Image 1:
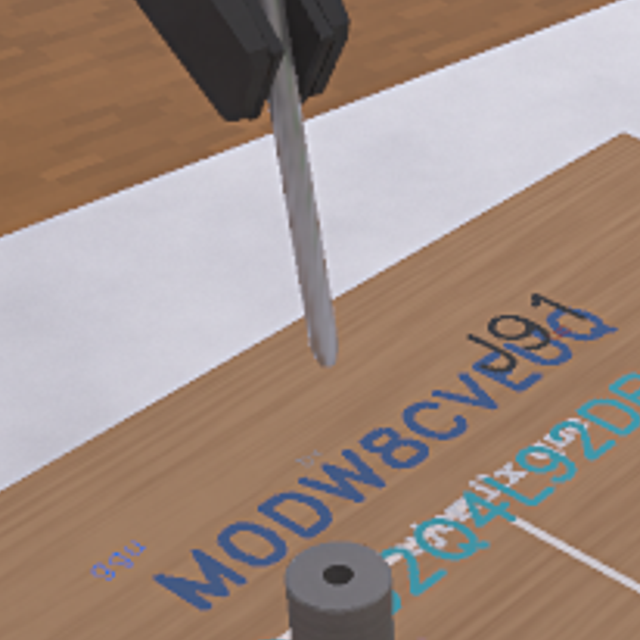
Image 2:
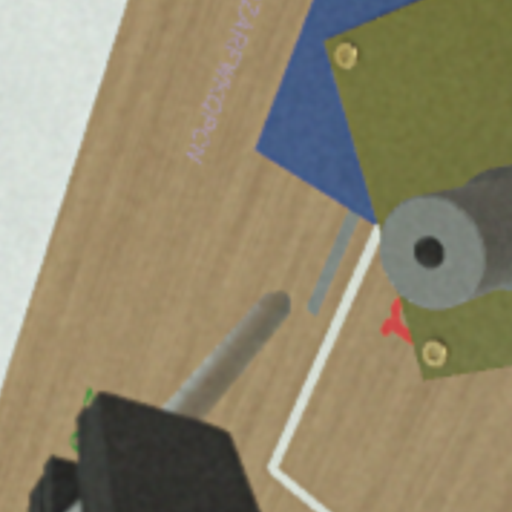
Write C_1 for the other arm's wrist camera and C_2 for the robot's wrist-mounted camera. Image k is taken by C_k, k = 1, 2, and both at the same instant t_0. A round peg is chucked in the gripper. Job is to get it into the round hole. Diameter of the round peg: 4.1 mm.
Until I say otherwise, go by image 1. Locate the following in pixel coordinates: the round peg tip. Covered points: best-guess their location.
(327, 365)

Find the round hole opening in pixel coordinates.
(338, 574)

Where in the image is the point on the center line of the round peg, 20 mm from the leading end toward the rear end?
(302, 215)

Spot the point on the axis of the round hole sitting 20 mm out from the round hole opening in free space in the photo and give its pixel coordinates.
(330, 473)

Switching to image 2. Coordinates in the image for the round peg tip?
(281, 298)

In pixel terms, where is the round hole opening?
(429, 252)

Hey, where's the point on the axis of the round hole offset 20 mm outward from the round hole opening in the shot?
(361, 272)

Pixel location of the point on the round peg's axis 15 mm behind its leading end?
(232, 356)

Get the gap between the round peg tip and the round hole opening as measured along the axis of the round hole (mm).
38.5

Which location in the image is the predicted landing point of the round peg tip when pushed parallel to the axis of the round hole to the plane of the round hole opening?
(425, 255)

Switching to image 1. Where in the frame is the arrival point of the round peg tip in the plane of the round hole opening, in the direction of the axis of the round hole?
(342, 573)

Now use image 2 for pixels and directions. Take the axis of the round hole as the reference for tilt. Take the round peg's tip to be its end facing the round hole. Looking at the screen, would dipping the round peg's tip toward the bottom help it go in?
Yes

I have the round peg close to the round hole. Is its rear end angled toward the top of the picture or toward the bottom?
Bottom

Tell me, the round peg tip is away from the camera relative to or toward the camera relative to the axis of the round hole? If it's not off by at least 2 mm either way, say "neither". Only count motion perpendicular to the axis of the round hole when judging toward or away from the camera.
neither

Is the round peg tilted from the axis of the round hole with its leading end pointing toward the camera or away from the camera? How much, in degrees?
6° away
